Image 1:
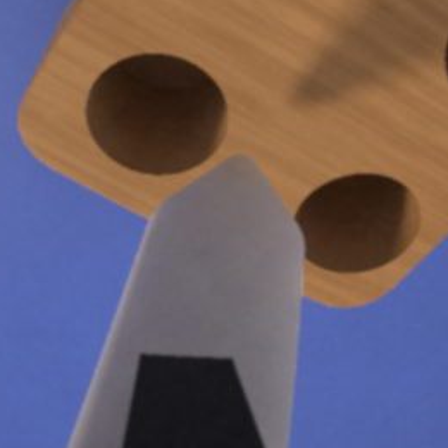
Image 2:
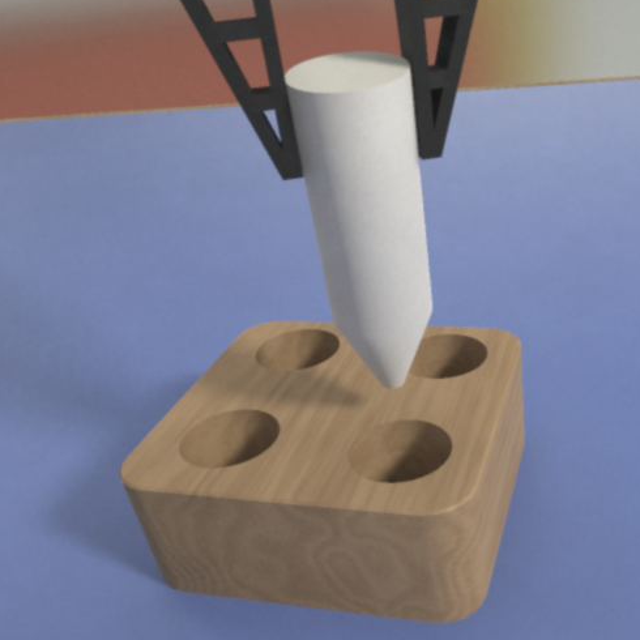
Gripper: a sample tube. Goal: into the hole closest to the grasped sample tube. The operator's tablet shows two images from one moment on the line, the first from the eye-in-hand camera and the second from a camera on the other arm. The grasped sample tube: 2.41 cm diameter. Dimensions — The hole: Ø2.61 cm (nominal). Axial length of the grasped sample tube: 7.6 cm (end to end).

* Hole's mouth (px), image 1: (156, 117)
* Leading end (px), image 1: (240, 169)
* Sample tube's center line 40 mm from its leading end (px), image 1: (205, 337)
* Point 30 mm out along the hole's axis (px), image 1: (139, 222)
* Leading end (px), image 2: (392, 381)
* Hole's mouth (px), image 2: (400, 449)
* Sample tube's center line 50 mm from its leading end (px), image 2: (365, 197)
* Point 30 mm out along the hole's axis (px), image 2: (383, 343)
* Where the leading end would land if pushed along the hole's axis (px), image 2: (397, 414)
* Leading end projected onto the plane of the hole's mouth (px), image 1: (240, 136)
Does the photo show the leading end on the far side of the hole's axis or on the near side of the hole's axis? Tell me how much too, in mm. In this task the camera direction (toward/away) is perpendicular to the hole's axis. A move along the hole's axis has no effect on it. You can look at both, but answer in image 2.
Far side, 15.7 mm
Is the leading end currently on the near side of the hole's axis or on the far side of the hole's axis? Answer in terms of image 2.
Far side
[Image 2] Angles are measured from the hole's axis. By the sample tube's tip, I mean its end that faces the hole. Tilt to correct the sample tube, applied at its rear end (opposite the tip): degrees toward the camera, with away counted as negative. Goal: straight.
-7°
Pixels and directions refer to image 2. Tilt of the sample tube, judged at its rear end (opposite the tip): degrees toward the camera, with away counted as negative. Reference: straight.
7°
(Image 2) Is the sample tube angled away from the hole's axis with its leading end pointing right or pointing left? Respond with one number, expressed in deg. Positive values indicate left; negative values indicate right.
0
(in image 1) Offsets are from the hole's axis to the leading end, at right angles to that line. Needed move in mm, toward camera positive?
2.9 mm
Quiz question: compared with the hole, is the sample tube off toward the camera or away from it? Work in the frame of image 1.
Away from it
